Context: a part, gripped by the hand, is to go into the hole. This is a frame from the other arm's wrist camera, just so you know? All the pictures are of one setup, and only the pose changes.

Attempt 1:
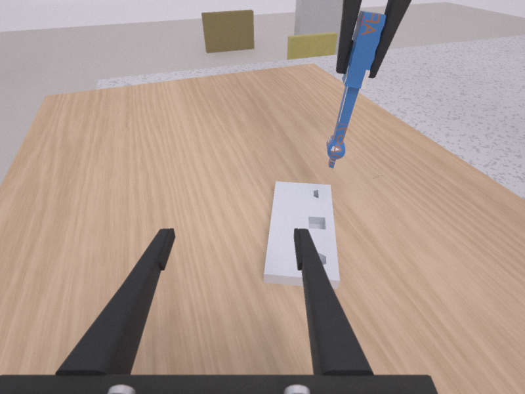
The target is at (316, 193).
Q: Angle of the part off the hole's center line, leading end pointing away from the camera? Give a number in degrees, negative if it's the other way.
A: -7

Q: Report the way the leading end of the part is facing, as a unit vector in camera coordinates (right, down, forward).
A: [-0.11, 0.82, 0.56]

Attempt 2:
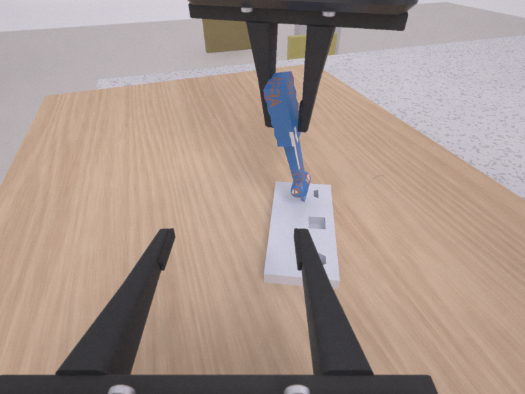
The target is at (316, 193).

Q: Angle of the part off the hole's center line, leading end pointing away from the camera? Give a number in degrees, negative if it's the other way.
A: 8

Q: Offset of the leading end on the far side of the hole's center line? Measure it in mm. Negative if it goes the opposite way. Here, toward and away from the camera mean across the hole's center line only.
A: -8.8

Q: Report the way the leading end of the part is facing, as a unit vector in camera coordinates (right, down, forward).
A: [0.25, 0.67, 0.70]
